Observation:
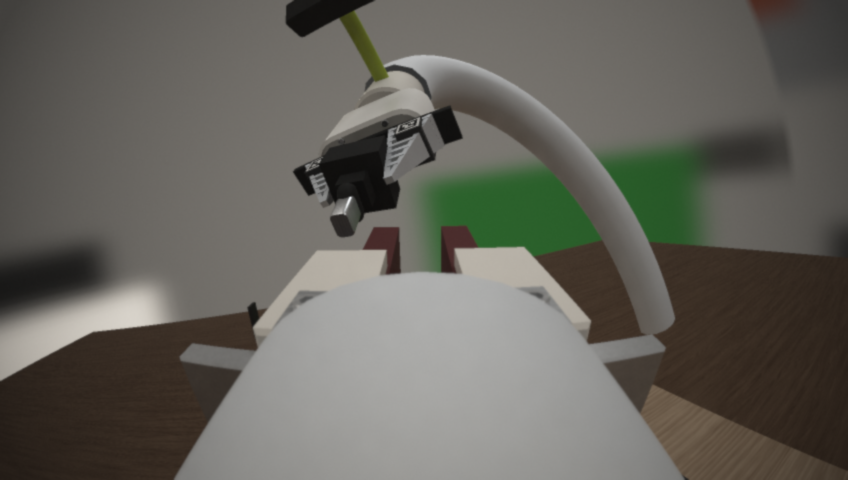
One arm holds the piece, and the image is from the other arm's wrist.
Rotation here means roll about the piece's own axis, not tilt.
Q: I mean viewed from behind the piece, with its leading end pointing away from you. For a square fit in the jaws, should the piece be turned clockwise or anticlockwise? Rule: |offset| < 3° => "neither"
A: Clockwise
